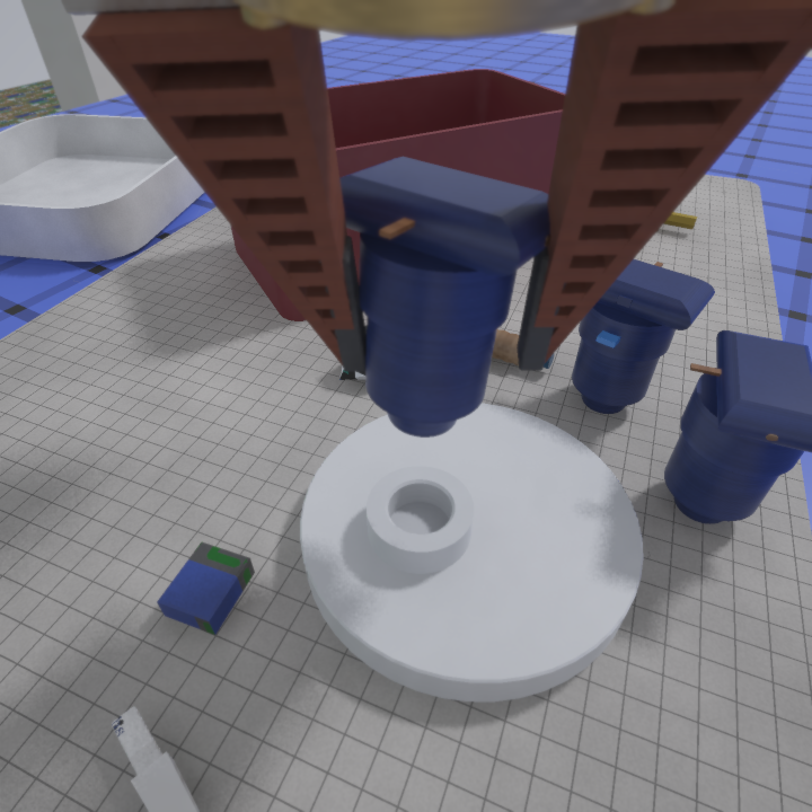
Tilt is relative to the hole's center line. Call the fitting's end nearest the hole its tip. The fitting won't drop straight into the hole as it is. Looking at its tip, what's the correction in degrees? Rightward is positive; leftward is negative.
+3°
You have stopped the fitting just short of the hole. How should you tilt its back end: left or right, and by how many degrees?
Left, 3°
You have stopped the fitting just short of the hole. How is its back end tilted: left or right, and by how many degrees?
Right, 3°
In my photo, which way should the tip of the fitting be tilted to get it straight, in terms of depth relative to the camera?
Away from the camera
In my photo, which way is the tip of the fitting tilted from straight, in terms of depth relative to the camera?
Toward the camera
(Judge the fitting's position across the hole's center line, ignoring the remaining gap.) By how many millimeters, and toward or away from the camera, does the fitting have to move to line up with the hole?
3 mm toward the camera.
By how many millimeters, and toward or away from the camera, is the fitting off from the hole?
3 mm away from the camera.
